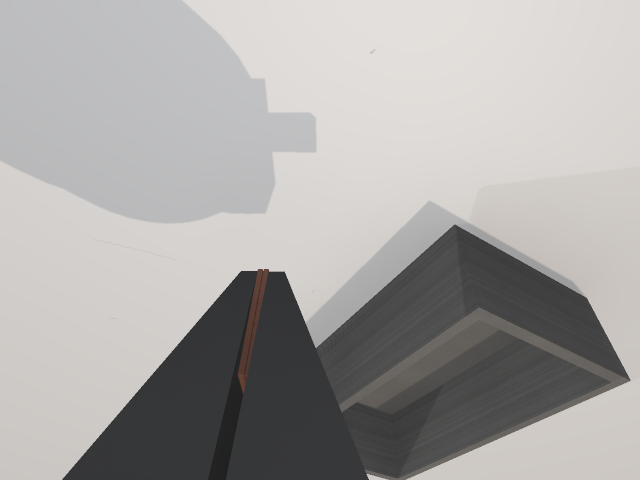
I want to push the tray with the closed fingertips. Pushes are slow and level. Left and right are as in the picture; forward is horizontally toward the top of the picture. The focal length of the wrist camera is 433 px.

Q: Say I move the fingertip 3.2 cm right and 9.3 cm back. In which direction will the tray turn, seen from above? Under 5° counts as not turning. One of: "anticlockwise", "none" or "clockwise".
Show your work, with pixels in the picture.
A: The push goes from (265, 285) to (358, 430).
In the picture, it goes mostly down.
The center of mass is at (420, 368). Projected to the push's height, it's at (425, 407).
The push's line passes left of the center of mass.
Pushing down, left of the center of mass, turns it counterclockwise.
Answer: anticlockwise

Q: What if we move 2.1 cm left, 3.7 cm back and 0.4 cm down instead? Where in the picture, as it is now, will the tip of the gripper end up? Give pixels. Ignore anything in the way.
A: (216, 346)
